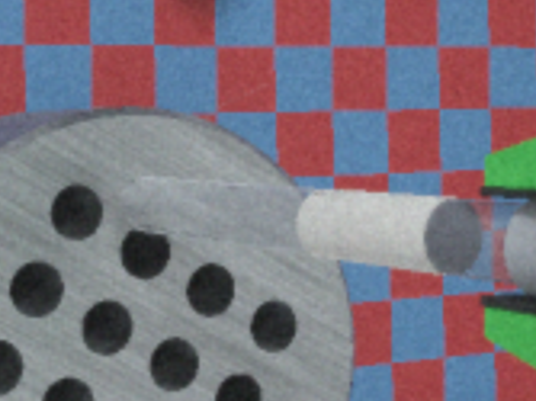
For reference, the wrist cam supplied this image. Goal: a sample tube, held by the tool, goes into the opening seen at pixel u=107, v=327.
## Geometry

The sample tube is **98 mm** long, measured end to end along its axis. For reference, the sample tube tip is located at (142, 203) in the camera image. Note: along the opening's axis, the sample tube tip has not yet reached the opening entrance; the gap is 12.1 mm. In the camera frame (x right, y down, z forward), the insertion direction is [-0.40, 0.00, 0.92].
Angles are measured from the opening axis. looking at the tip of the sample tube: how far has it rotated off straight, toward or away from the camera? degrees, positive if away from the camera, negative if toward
-5°

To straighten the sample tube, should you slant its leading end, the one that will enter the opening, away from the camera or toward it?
away
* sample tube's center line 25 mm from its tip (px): (226, 212)
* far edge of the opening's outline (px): (132, 332)
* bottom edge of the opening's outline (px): (101, 355)
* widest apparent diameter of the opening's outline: 56 px
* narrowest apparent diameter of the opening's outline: 51 px
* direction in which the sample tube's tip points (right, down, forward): [-0.49, -0.01, 0.87]
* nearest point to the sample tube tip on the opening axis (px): (135, 337)
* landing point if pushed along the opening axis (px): (113, 200)
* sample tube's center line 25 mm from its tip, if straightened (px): (212, 211)
